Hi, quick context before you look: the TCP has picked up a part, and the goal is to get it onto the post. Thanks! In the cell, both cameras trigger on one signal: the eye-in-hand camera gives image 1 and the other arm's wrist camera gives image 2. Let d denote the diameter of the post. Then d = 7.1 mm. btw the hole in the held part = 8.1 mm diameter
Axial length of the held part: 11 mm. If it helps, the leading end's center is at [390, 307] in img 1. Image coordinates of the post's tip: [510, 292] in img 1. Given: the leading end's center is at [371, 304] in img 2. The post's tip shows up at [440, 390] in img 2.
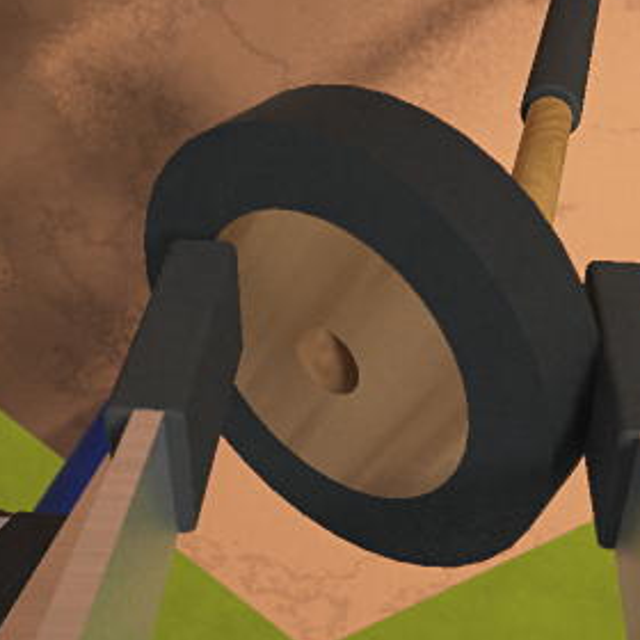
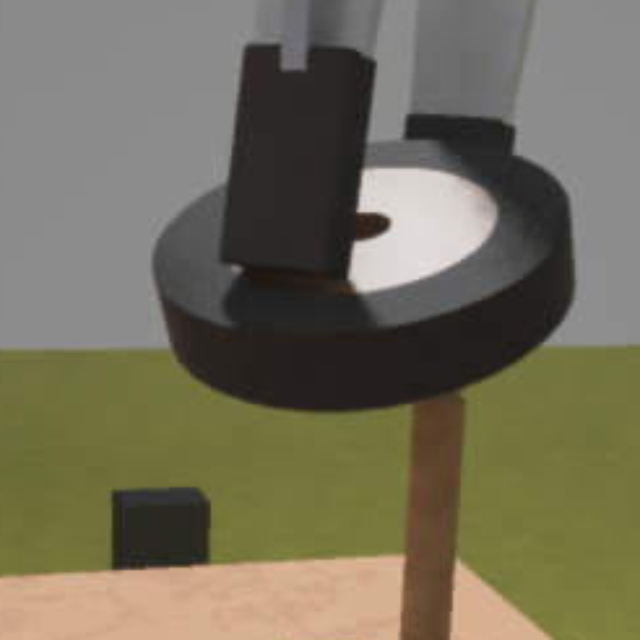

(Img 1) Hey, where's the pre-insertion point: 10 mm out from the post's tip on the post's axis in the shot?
[498, 345]
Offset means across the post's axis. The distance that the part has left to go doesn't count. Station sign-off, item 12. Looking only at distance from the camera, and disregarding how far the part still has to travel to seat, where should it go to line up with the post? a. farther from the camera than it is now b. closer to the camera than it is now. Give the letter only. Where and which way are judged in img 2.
a
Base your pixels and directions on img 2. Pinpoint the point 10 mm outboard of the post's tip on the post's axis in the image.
[444, 317]
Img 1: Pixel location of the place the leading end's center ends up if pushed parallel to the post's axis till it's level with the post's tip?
[414, 245]
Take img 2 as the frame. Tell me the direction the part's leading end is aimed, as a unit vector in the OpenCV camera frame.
[0.13, 0.80, 0.58]
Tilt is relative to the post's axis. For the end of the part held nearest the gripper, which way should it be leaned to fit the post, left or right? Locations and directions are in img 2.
right
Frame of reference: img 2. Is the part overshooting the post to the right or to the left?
left
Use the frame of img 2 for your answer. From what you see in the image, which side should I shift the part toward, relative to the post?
The right
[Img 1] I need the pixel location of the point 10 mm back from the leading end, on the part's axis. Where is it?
[332, 356]
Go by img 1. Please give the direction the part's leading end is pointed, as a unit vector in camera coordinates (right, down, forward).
[0.54, -0.44, 0.72]
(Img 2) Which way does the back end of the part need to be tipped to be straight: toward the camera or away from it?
The back end needs to be tipped away from the camera.
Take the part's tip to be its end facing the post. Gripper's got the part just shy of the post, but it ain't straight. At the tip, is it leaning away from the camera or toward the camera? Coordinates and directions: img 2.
Away
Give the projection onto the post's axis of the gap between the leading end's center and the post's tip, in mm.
12.4
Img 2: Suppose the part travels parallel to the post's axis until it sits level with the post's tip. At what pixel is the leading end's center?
[366, 399]
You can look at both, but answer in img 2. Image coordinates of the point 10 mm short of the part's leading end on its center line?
[360, 233]
